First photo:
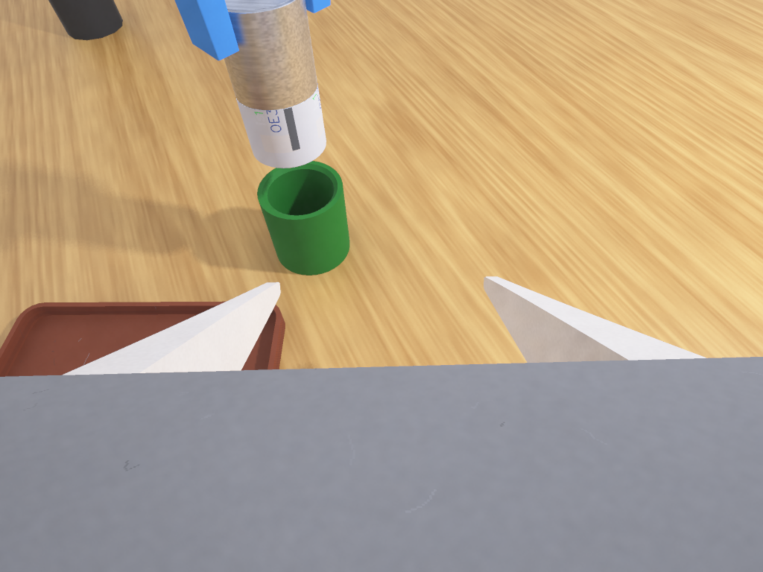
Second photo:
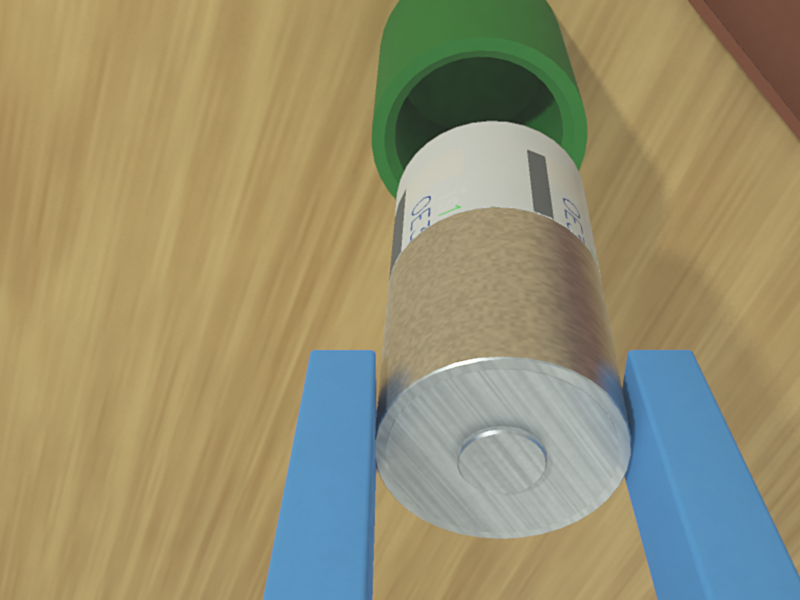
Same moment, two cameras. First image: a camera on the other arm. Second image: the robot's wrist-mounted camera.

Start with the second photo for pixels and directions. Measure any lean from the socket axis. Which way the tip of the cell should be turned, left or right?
It should be turned to the left.

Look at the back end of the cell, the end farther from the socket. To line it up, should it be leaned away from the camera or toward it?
Toward it

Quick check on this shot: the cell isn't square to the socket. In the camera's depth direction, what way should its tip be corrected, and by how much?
Away from the camera, 2°

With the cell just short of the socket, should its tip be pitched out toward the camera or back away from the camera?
Back away from the camera

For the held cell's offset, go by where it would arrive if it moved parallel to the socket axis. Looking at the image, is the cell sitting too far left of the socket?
No
